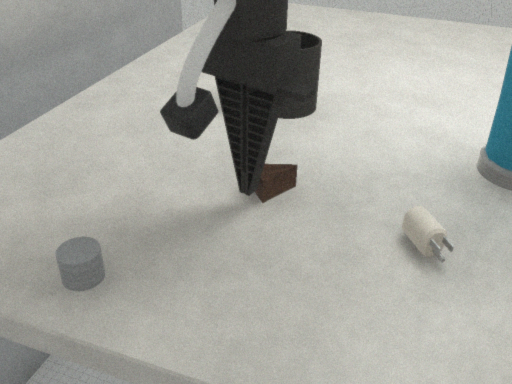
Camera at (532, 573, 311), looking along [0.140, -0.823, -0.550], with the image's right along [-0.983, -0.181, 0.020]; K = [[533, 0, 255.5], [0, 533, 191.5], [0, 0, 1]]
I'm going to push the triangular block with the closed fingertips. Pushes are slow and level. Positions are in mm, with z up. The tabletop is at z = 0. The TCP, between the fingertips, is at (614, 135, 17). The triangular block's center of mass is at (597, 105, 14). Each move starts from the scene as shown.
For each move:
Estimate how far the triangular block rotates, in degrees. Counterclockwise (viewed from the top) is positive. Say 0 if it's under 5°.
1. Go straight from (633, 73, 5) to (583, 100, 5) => -30
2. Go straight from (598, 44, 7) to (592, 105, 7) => -35
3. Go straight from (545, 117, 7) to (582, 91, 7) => 38
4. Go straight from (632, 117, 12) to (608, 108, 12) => 0
